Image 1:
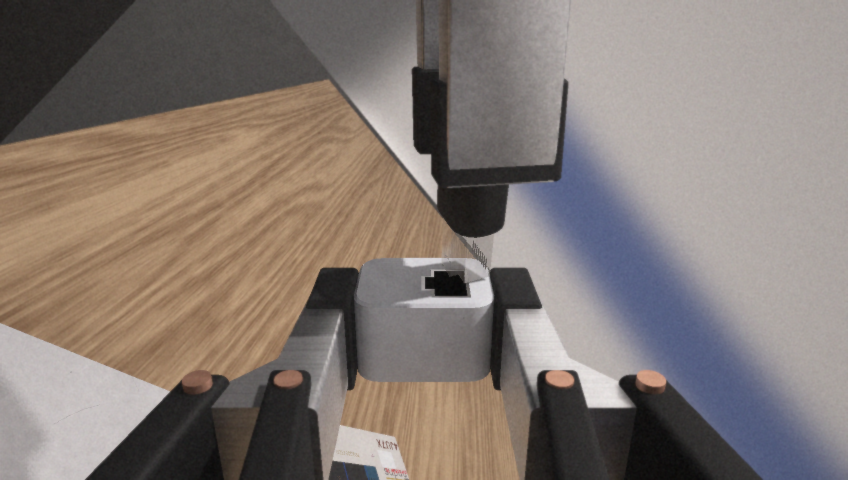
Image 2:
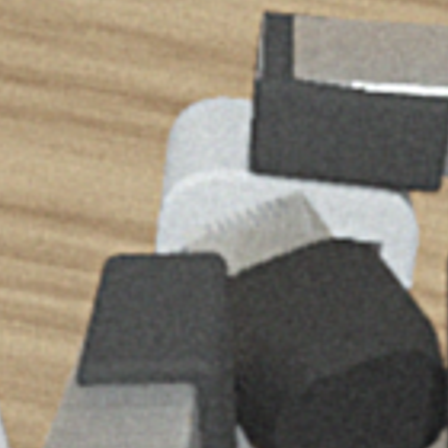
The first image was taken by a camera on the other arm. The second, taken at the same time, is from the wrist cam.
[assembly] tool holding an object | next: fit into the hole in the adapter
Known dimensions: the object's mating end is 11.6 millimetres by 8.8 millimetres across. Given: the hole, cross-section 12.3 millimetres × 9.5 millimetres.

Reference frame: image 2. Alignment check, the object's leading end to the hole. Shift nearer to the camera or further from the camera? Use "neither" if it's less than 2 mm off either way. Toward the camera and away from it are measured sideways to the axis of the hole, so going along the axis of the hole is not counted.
Further

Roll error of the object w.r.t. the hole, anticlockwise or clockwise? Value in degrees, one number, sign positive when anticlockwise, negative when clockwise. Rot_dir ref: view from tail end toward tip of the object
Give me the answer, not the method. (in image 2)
21.6

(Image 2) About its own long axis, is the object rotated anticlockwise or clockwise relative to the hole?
Anticlockwise

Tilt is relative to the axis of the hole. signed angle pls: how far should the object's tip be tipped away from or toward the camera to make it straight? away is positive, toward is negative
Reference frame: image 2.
+1.9°

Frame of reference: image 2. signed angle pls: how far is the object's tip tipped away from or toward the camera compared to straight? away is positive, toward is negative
-1.9°

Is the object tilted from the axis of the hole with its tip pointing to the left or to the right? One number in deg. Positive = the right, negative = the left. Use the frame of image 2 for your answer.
-15.2

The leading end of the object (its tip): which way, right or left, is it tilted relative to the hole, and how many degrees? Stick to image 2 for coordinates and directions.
Left, 15.2°

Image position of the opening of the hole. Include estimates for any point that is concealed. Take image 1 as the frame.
[450, 283]

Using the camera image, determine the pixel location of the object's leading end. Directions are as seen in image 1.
[466, 265]

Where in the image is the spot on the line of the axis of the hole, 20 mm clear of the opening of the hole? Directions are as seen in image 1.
[451, 202]

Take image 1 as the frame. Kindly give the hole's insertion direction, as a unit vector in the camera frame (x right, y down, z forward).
[0.00, 0.92, 0.40]

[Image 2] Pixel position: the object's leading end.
[249, 239]

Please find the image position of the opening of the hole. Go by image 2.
[305, 277]

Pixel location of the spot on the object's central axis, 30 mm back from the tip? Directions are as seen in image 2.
[350, 399]

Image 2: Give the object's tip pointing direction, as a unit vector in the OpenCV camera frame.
[-0.32, -0.39, 0.86]

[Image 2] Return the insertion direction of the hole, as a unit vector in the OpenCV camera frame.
[-0.06, -0.39, 0.92]

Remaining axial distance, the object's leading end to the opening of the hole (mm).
1.8 mm

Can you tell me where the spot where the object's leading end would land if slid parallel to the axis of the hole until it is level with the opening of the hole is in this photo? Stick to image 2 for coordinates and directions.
[249, 231]

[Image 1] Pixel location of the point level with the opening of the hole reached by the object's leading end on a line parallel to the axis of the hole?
[466, 272]

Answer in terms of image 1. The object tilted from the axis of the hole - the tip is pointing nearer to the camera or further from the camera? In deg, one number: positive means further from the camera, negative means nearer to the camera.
15.3
